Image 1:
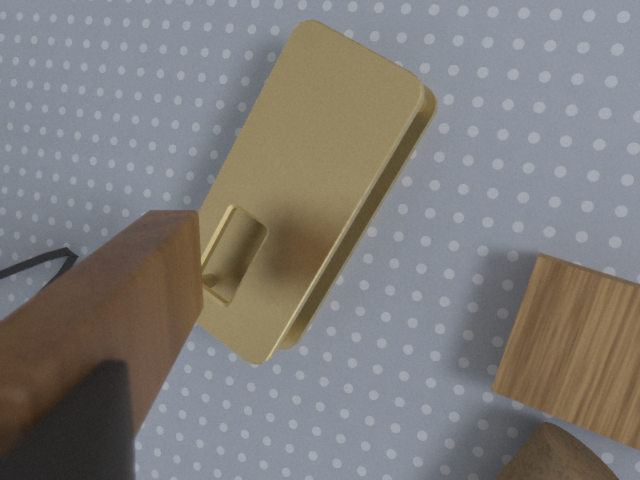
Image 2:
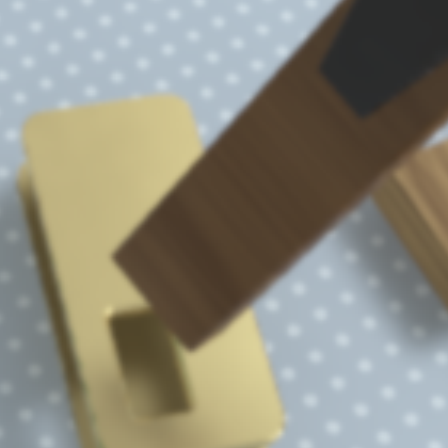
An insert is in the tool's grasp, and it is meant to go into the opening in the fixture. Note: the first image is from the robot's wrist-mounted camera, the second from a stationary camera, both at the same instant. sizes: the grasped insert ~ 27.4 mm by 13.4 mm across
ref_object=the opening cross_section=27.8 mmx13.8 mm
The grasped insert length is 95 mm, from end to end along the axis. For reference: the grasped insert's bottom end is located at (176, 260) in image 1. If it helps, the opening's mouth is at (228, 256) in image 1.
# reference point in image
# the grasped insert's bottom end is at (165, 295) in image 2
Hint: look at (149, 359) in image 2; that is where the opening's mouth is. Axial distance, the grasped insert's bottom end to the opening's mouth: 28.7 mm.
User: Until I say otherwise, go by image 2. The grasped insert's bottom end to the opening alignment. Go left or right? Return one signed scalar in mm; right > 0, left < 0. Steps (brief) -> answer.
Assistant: Tip at (165, 295), opening at (149, 359)
Gap along the axis ≈ 28.7 mm
Pushed straight in, it lands at (148, 355)
Its miss has a component of 2.2 px left
Scale that way ≈ 4.39 px/mm
Offset = 2.2 / 4.39 = 0.5 mm
=> 0.5
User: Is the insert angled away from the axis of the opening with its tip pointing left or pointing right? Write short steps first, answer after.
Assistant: Tip at (165, 295)
50 mm back along its center line: (299, 159)
If it were straight, that would be at (202, 165)
The difference has a component of 92.8 px right
At about 5.37 px/mm, that's 92.8 / 5.37 = 17.3 mm
Its rear end leans asin(17.3 / 50) = 20° that way, so its tip points left
=> left
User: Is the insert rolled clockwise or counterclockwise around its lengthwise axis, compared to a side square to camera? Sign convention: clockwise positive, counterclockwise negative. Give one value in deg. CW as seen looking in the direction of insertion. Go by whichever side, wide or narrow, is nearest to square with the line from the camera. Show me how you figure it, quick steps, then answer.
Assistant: Across its tip, its midline runs from (128, 249) to (203, 341)
Square to the camera, that would run from (122, 253) to (208, 336)
So it's rolled about 10° clockwise
=> 10
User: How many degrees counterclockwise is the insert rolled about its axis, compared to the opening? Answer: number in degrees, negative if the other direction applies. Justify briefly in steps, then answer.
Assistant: Across its tip, its midline runs from (128, 249) to (203, 341)
Matched to the opening, that would run from (151, 244) to (180, 347)
So it's rolled about 30° counterclockwise
=> 30
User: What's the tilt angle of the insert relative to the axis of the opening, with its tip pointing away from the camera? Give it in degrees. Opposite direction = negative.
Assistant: -12
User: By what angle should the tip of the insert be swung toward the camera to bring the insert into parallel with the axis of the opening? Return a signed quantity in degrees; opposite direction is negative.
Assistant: -12
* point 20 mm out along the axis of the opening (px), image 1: (192, 261)
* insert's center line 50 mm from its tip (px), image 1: (112, 339)
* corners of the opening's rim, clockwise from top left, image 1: (232, 204), (268, 229), (225, 306), (191, 281)
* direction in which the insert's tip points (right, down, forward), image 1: [0.01, -0.25, 0.97]
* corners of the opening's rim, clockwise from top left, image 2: (106, 311), (164, 302), (194, 408), (134, 418)
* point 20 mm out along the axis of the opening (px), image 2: (161, 318)
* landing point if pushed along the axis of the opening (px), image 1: (230, 253)
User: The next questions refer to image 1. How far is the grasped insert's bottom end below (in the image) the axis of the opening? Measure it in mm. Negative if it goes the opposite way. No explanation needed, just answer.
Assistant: -0.8
